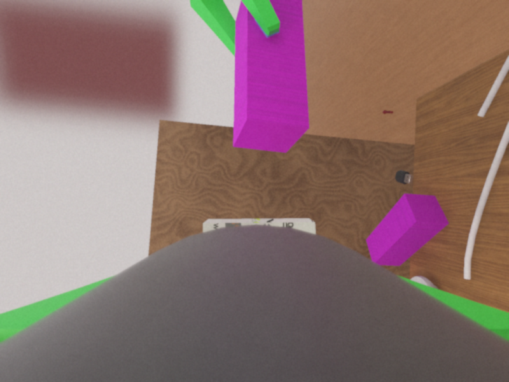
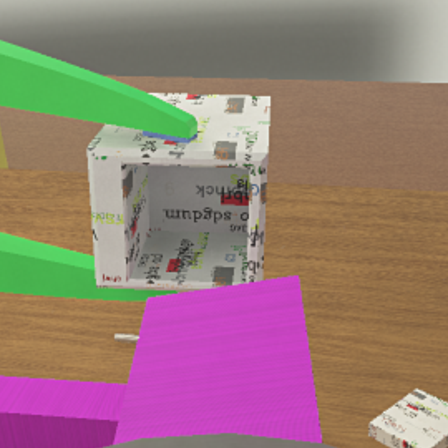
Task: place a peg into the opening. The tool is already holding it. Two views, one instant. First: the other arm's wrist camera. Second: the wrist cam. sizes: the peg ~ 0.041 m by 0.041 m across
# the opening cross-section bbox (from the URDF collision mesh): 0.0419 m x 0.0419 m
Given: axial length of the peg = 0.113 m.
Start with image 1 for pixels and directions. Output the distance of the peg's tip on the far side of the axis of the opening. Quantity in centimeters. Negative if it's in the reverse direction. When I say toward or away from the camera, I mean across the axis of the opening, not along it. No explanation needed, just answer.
2.12

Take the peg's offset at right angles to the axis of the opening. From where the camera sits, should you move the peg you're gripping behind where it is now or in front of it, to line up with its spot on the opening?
In front

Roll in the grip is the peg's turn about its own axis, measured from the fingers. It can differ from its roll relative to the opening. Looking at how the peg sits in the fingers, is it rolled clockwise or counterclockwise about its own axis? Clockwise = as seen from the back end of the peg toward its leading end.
Counterclockwise

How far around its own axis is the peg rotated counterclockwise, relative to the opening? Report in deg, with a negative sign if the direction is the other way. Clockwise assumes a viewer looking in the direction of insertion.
11

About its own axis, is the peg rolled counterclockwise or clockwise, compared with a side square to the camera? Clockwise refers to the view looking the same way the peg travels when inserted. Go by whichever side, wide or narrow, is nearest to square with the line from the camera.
Counterclockwise

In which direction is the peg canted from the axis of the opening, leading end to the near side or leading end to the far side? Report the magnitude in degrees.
2 degrees to the near side

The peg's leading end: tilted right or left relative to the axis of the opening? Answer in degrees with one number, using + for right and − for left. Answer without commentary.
-1
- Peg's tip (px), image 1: (268, 138)
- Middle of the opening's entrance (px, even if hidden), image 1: (254, 227)
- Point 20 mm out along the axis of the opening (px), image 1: (253, 192)
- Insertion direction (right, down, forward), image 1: [0.02, 0.97, -0.23]
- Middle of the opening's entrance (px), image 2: (187, 226)
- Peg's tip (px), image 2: (235, 351)
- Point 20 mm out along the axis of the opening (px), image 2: (180, 248)
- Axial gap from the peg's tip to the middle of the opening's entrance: 6.32 cm
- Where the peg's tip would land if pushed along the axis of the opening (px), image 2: (243, 262)
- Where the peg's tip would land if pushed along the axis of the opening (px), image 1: (271, 230)
